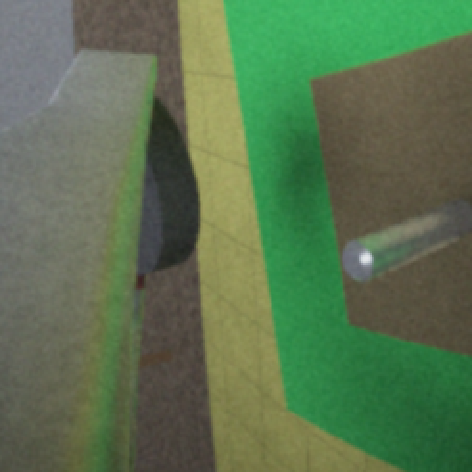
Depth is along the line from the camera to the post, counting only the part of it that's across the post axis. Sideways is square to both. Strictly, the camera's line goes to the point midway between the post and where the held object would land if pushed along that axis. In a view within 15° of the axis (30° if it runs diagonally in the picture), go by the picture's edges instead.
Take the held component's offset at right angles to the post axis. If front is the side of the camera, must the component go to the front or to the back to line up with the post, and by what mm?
To the front, 22.3 mm.
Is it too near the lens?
No
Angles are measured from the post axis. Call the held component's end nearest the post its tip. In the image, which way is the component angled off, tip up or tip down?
Tip up
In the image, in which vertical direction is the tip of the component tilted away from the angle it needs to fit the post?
Up
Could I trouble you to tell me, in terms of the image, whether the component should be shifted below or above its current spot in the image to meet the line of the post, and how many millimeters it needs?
Below, 27.7 mm
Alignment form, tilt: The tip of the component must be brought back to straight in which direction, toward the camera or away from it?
The tip must be brought back 6.4° toward the camera.
